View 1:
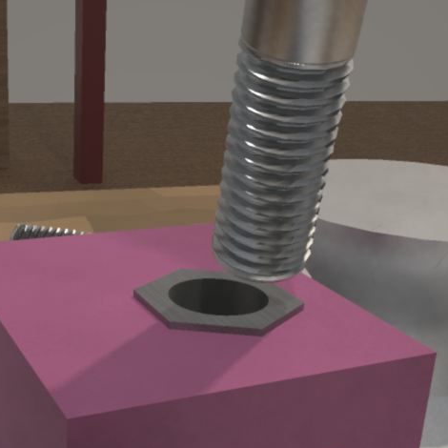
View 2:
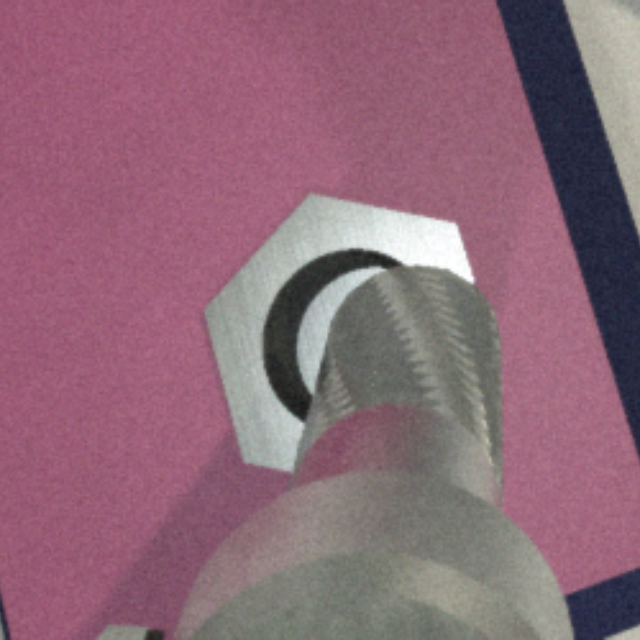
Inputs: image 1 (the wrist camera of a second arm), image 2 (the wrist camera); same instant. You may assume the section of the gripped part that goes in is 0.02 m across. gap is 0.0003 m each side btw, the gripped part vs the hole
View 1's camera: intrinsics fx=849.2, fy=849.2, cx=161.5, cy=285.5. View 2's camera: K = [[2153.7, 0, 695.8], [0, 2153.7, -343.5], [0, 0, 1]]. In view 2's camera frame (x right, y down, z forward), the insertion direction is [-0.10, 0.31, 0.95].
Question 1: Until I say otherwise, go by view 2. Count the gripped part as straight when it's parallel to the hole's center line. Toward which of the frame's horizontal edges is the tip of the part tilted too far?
Toward the top edge
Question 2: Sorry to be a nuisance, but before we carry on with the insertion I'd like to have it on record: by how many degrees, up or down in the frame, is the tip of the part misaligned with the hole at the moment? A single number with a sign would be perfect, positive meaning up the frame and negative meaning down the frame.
+19°
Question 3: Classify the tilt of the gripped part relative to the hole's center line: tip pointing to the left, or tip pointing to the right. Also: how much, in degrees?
0 degrees
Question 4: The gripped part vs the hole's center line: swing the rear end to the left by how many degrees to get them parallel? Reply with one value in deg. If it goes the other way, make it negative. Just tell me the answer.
0
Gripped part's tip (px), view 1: (258, 254)
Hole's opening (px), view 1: (218, 296)
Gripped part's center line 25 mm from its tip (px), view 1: (278, 145)
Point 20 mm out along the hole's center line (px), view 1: (225, 201)
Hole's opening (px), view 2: (352, 340)
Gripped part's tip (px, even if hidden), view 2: (414, 348)
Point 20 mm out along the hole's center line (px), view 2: (342, 338)
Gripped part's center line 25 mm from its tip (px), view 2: (404, 429)
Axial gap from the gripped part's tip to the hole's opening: 9.4 mm
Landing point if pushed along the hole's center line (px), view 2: (416, 348)
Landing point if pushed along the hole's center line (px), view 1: (254, 297)
